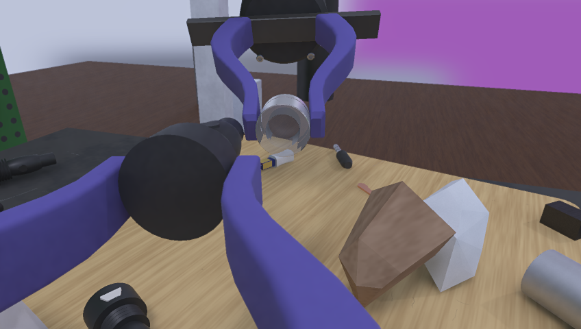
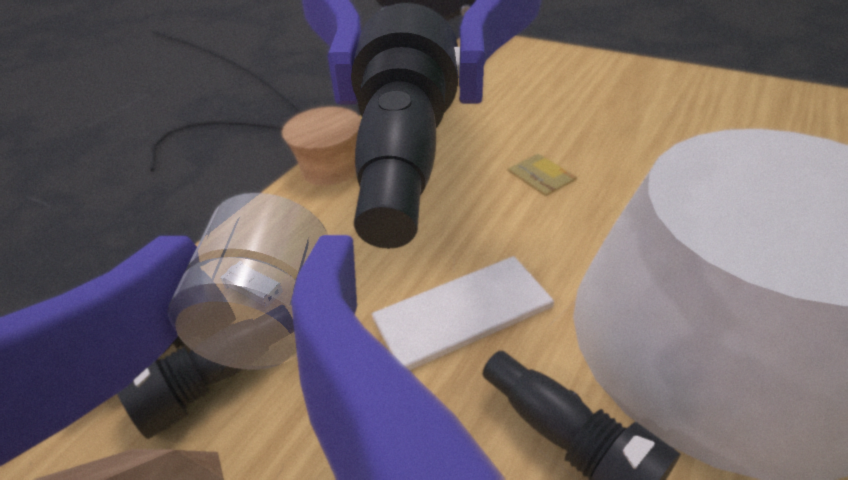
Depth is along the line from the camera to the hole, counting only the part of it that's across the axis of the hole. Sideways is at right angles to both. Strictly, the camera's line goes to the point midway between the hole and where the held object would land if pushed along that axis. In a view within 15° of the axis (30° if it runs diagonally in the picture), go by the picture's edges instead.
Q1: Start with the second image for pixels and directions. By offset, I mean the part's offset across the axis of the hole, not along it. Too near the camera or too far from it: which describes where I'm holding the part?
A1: Too near the camera.
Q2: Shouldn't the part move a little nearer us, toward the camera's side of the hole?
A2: No
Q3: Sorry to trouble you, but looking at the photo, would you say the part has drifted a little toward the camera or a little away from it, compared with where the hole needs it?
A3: toward
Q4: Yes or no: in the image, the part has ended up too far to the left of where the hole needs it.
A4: No
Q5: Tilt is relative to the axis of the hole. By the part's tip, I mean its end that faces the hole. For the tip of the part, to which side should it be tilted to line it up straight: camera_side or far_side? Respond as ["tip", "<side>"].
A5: ["tip", "camera_side"]
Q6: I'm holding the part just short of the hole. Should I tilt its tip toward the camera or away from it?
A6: Toward the camera.
